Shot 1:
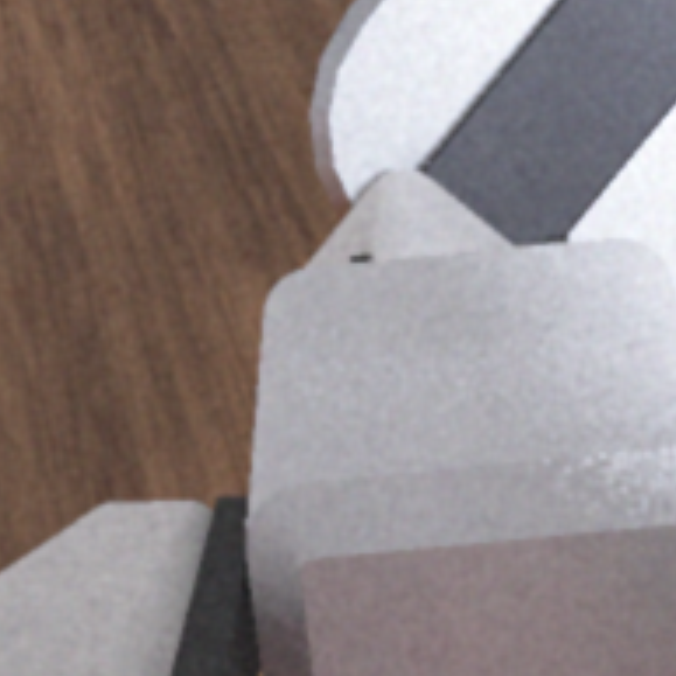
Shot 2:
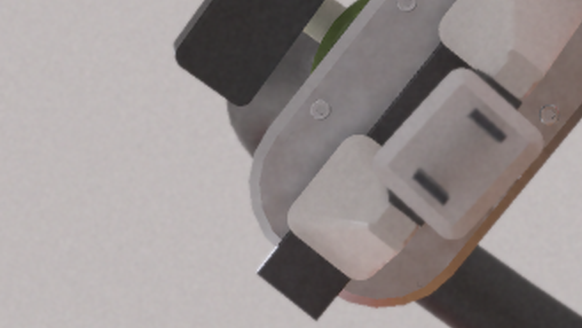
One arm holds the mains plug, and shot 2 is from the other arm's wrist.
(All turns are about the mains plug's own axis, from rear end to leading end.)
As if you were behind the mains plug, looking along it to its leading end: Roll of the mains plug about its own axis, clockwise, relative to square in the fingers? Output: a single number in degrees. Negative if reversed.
-3

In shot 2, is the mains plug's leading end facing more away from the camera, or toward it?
toward

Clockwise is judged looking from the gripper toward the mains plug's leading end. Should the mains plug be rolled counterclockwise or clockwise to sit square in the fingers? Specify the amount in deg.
3 degrees clockwise

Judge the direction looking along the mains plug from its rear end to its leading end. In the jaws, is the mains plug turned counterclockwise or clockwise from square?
counterclockwise
